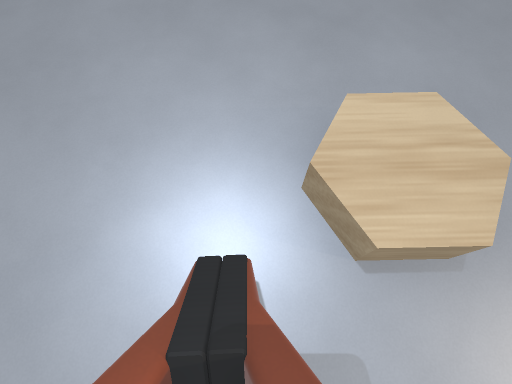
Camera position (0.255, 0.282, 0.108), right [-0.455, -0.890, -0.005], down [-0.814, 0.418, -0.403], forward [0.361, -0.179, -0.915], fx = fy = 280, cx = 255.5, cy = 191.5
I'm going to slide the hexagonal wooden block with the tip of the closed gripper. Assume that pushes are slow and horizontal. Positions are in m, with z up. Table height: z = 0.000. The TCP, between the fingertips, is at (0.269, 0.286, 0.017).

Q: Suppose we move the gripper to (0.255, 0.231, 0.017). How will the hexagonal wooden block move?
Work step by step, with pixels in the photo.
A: The push goes from (224, 277) to (392, 239).
In the photo, it goes mostly right.
The center of mass is at (396, 174). Projected to the push's height, it's at (403, 167).
The push's line passes below the center of mass.
Pushing right, below the center of mass, turns it counterclockwise.
Answer: It slides, and turns counterclockwise by about 20° (seen from above).

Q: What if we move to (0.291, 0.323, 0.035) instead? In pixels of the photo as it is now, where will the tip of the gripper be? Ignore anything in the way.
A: (52, 258)

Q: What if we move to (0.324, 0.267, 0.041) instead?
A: (199, 80)

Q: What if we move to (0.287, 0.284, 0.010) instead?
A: (210, 230)

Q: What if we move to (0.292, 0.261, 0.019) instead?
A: (262, 182)

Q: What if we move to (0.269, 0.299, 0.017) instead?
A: (184, 297)
